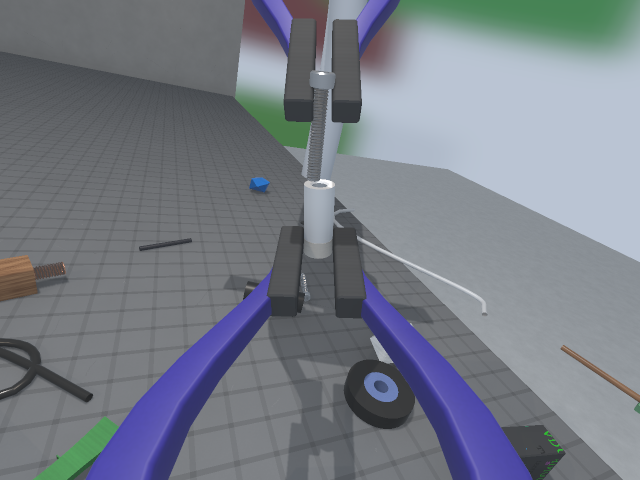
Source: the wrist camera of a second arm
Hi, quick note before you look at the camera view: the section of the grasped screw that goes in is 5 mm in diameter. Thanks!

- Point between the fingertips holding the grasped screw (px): (322, 112)
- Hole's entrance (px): (319, 184)
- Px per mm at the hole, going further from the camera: 0.9
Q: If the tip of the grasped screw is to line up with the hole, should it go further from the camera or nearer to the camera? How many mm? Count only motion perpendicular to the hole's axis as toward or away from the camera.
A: 4.5 mm further
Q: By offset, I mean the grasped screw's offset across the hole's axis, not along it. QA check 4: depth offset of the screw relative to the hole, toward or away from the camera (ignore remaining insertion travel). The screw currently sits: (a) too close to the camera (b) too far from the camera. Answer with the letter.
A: a
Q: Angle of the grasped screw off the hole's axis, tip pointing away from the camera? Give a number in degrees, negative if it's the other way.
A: 2
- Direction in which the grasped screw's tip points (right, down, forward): [-0.10, 0.86, 0.50]
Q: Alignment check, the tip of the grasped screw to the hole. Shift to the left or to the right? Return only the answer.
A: Right
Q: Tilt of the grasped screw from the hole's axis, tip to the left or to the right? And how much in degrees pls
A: 4° left
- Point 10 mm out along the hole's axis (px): (320, 157)
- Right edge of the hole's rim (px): (327, 184)
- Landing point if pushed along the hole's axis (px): (313, 188)
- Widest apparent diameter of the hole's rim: 15 px
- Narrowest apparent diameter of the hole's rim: 5 px
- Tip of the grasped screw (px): (313, 179)
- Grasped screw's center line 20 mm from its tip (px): (318, 120)
